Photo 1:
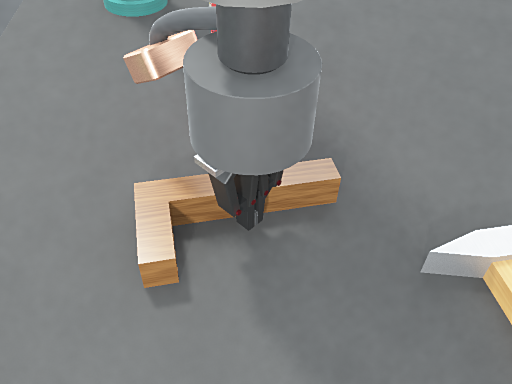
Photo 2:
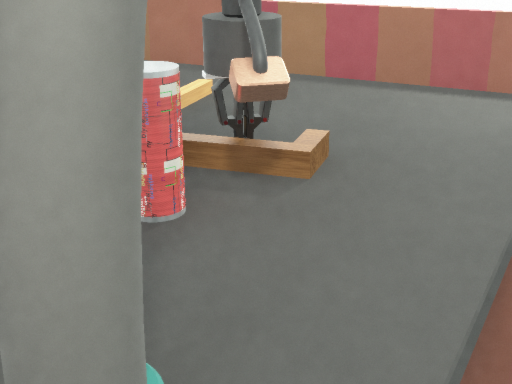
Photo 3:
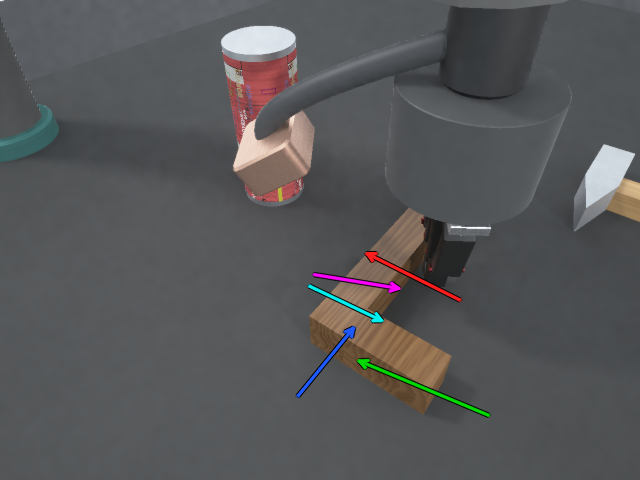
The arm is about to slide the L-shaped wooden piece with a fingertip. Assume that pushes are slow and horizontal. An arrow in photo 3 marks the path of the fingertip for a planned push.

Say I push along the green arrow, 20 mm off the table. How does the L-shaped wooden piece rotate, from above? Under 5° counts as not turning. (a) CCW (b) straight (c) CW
c

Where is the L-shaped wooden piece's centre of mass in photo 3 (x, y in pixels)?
(394, 281)
